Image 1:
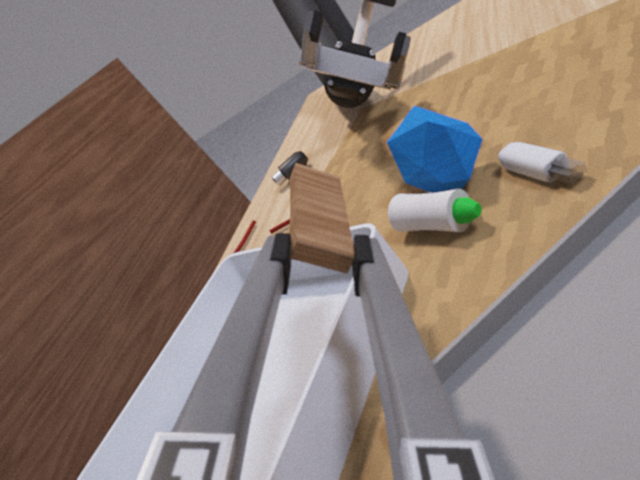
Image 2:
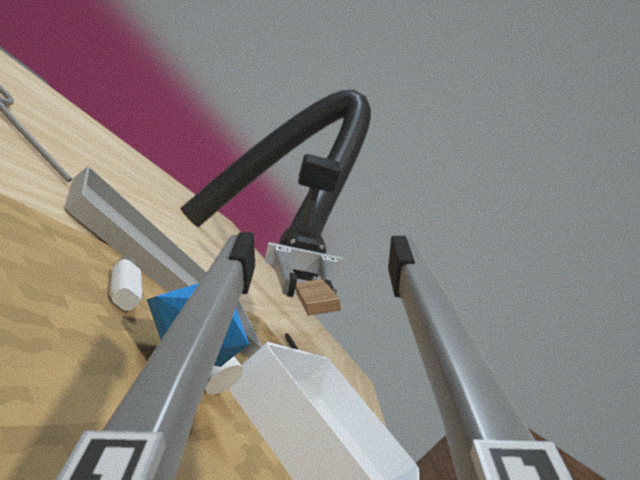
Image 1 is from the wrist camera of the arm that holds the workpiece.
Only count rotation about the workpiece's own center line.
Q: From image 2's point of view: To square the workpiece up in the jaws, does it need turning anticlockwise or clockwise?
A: Clockwise

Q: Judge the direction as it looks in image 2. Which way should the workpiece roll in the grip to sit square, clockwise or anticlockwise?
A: Clockwise

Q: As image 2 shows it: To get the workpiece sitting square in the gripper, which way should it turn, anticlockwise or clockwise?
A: Clockwise
